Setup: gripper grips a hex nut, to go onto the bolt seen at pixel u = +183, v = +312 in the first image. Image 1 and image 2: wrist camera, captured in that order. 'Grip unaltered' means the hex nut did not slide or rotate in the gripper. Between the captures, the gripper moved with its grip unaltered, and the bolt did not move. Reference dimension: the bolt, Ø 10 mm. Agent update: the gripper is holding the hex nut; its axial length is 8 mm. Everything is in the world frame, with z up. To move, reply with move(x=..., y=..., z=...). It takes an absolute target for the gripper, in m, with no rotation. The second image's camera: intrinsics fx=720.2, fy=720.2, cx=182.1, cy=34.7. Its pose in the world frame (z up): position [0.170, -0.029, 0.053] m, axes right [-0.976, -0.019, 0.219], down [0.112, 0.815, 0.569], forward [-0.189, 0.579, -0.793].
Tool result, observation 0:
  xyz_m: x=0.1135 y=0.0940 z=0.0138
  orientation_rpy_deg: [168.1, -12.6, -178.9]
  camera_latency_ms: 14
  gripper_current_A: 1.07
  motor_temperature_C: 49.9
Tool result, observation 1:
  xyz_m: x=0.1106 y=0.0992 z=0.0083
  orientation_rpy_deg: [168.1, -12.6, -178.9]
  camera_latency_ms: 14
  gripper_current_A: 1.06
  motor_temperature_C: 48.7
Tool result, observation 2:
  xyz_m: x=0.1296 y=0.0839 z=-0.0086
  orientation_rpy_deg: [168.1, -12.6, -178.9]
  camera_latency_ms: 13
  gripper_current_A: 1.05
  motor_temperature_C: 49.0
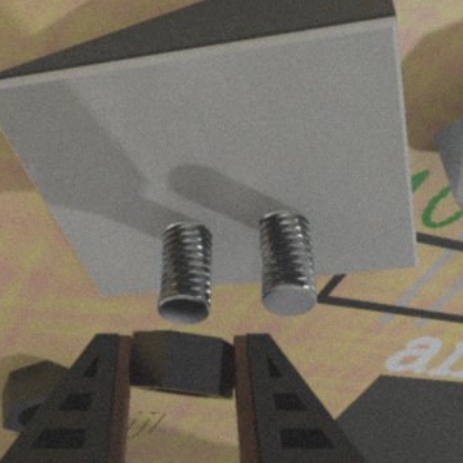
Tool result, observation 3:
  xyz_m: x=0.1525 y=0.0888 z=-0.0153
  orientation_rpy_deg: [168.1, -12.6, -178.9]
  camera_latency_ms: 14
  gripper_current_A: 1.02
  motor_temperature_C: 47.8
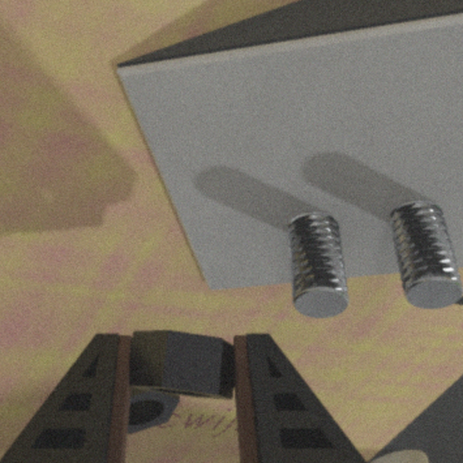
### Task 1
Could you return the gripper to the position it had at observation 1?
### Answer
move(x=0.1106, y=0.0992, z=0.0083)
